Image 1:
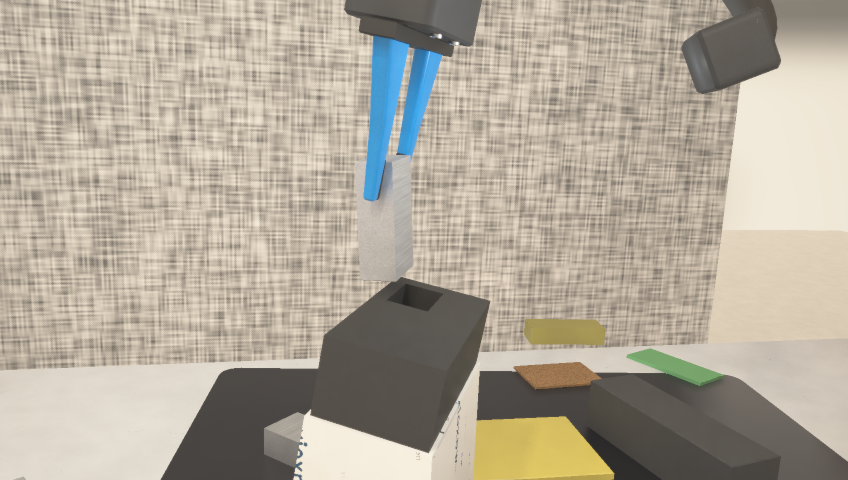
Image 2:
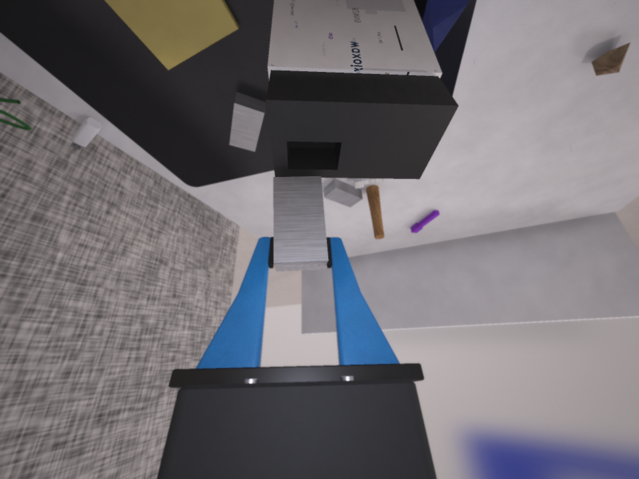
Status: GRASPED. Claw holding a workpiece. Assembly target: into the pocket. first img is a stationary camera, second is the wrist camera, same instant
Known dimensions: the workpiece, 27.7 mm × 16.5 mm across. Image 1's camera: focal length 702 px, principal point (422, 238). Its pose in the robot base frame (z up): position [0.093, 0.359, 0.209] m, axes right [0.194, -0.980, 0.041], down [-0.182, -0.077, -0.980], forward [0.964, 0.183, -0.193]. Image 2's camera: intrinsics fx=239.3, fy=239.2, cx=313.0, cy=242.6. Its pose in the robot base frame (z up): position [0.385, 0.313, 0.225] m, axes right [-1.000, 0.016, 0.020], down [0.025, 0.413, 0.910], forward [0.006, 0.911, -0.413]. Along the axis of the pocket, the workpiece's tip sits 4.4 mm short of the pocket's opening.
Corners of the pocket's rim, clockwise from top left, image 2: (286, 141), (341, 142), (337, 169), (288, 169)
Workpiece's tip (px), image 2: (297, 184)
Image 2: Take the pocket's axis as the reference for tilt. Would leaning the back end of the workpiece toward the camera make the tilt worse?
No
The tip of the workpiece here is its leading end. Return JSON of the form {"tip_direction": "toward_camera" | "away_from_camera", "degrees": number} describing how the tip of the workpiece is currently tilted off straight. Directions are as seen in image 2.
{"tip_direction": "toward_camera", "degrees": 12}
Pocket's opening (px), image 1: (416, 296)
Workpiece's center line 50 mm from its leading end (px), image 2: (300, 262)
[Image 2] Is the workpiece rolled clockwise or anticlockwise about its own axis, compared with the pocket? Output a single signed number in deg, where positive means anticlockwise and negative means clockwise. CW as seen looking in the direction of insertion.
0
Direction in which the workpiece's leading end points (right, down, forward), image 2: [-0.06, -0.93, 0.36]
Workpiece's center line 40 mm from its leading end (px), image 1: (384, 185)
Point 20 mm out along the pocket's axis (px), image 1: (424, 253)
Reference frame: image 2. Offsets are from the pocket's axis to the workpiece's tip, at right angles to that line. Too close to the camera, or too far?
Too far.
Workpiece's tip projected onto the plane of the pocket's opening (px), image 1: (385, 281)
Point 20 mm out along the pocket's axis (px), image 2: (314, 180)
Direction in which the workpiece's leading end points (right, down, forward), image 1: [0.02, 0.97, 0.22]
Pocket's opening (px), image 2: (313, 156)
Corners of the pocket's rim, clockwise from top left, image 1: (386, 300), (405, 283), (443, 293), (427, 311)
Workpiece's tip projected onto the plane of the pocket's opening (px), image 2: (297, 179)
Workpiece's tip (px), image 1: (387, 272)
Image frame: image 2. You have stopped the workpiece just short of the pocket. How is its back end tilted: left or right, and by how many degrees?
Right, 2°
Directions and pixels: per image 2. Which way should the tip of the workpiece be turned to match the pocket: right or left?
Right
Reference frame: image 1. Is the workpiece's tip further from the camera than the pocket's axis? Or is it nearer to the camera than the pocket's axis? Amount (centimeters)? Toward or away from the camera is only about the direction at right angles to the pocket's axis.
Further, 1.30 cm
